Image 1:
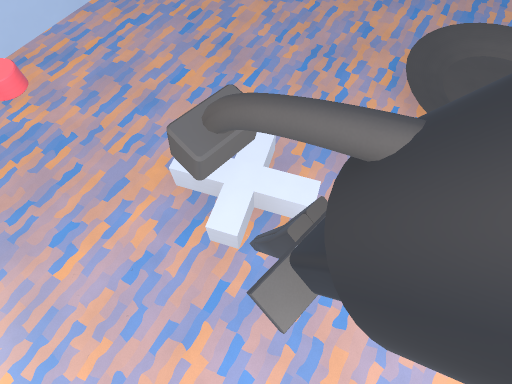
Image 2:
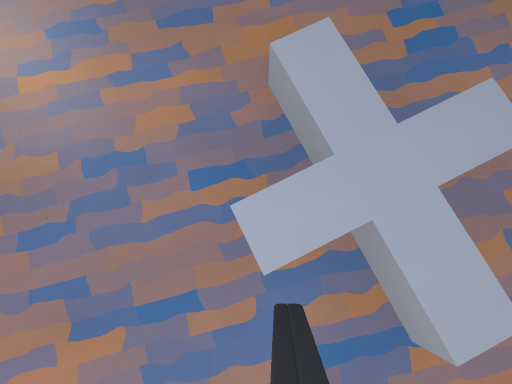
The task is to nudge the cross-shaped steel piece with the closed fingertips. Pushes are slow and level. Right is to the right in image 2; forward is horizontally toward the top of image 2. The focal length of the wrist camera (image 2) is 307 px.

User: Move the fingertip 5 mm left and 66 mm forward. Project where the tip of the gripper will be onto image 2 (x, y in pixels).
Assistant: (272, 143)

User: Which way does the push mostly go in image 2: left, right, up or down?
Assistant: up

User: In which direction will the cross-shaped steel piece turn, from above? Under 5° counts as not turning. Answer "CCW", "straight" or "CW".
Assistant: CW

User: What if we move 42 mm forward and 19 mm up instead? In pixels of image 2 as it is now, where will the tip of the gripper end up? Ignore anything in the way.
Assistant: (291, 189)

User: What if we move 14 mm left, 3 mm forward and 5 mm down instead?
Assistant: (250, 299)

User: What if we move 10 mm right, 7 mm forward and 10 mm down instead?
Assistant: (308, 288)
